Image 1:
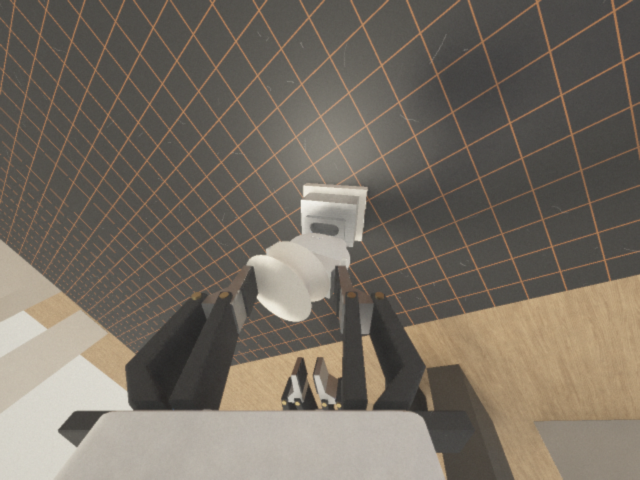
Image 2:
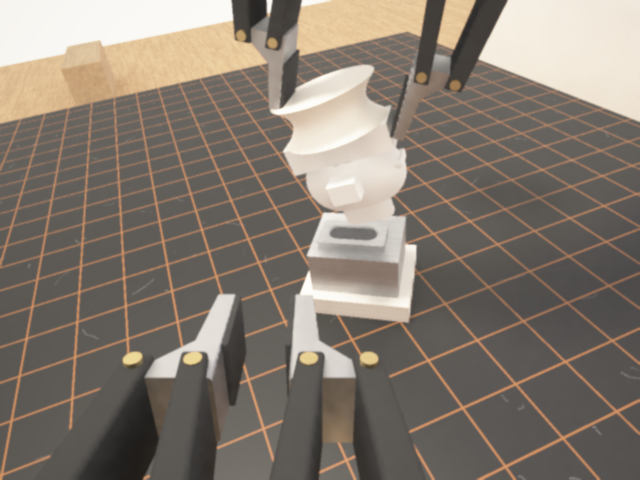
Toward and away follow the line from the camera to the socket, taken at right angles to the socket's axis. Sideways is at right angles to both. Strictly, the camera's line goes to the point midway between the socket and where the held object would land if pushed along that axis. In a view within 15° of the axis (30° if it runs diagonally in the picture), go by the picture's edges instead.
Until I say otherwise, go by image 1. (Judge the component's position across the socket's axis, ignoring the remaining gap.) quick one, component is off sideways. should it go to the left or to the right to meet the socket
to the left
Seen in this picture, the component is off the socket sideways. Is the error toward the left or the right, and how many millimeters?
Toward the right, 13.3 mm
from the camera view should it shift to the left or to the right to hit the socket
to the left
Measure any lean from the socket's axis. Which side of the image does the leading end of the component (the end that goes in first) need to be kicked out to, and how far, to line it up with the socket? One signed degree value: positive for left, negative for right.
16°
